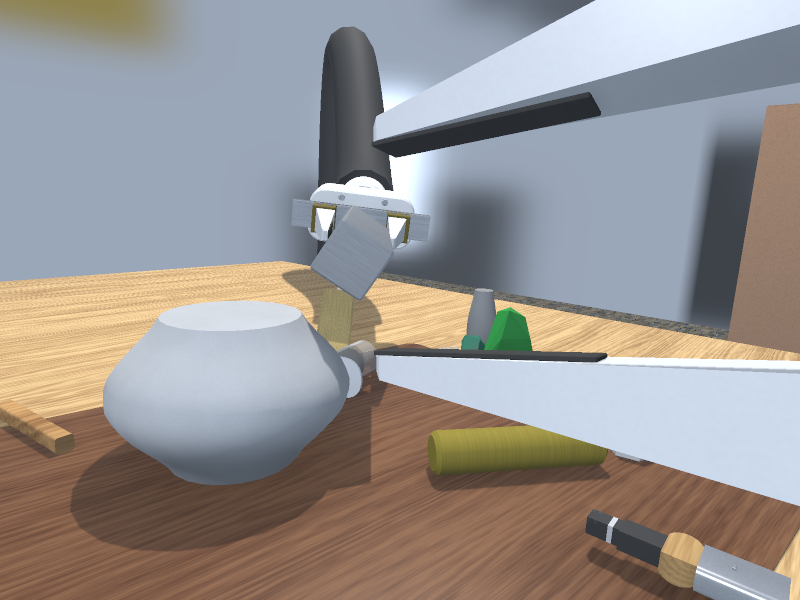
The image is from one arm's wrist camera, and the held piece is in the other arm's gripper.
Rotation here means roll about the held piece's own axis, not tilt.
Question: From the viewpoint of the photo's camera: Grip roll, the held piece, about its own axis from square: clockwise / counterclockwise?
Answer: Clockwise
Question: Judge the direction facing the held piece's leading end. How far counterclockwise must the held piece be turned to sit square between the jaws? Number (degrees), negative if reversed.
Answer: 28
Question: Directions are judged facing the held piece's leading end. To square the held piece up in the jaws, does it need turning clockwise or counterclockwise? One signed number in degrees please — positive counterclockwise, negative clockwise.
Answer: 28
